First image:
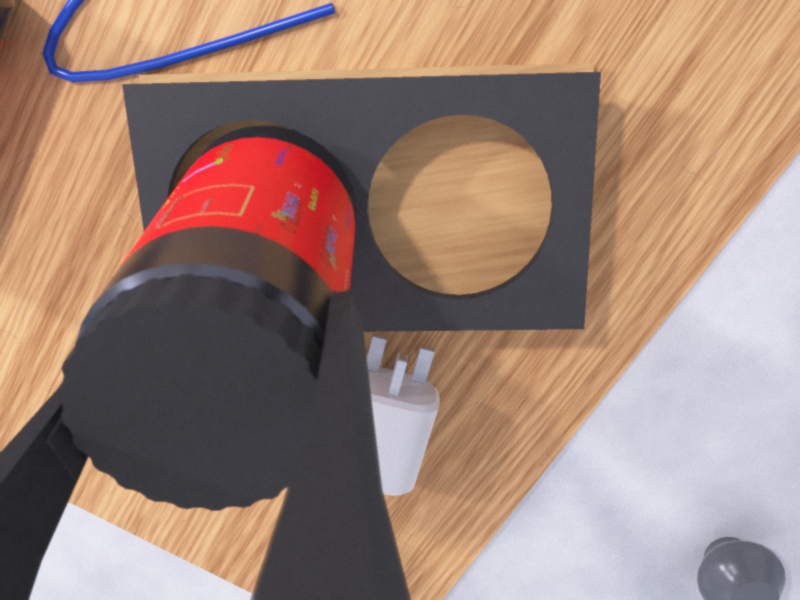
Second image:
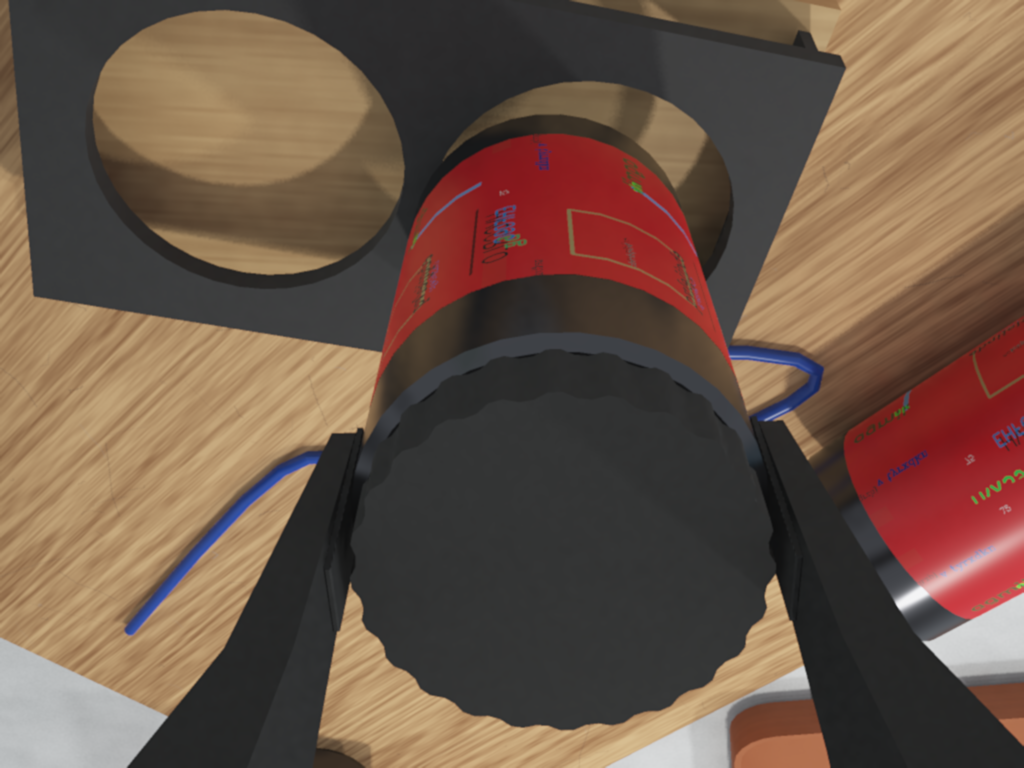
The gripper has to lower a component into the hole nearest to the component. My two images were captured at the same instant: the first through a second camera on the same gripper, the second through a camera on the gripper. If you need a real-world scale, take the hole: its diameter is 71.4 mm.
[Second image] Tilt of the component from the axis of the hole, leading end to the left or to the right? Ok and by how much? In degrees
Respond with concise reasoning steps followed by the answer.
Leading end at [548, 245]
50 mm back along its center line: [552, 345]
If it were straight, that would be at [551, 388]
The difference has a component of 3.0 px to the right
At about 5.07 px/mm, that's 3.0 / 5.07 = 0.6 mm
Its rear end leans asin(0.6 / 50) = 1° that way, so its leading end points to the left
So: 1 degree left

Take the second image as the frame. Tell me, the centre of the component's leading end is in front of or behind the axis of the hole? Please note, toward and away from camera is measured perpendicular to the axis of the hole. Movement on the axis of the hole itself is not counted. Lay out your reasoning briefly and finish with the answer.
The second image: leading end at [548, 245], hole at [580, 221]
The first image: leading end at [272, 207], hole at [258, 214]
Let g be the gap along the axis, d the offset away from the second image's camera, and s the offset to the right in the second image
s ≈ -7.8 mm
In the second image it looks 5.0 mm out along the axis: 0.55 g + 0.84 d + 0.02 s = 5.0
In the first image it looks 1.3 mm across the axis (down is positive): -0.91 d - 0.42 s = 1.3
Solving: g = 6.1 mm, d = 2.2 mm
So: behind

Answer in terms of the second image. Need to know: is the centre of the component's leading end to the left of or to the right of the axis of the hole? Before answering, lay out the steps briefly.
Leading end at [548, 245], hole at [580, 221]
Gap along the axis ≈ 6.2 mm
Pushed straight in, it lands at [547, 230]
Its miss has a component of 33.1 px to the left
Scale that way ≈ 4.25 px/mm
Offset = 33.1 / 4.25 = 7.8 mm
So: left

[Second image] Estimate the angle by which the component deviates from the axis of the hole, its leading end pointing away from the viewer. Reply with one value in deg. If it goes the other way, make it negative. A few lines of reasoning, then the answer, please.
If it were straight, the component would be seen about 34° from end-on
It's seen about 23° from end-on
Its rear end leans 34 - 23 = 11° toward the viewer, so its leading end points away from the viewer
So: 11
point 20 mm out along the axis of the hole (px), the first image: [246, 226]
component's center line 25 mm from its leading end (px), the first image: [261, 235]
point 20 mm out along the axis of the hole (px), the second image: [583, 271]
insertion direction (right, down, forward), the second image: [0.01, -0.66, 0.75]
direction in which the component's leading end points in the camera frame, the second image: [0.01, -0.49, 0.87]
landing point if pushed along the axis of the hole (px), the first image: [275, 203]

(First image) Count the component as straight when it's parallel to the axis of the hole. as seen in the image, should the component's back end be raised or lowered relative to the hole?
it should be raised.

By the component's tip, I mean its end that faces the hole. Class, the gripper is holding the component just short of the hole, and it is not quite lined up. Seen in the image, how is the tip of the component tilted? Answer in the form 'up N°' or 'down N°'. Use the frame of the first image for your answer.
up 11°

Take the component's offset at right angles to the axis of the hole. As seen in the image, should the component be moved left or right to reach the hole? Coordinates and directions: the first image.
Left

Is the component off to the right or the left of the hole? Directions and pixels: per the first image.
It's off to the right.
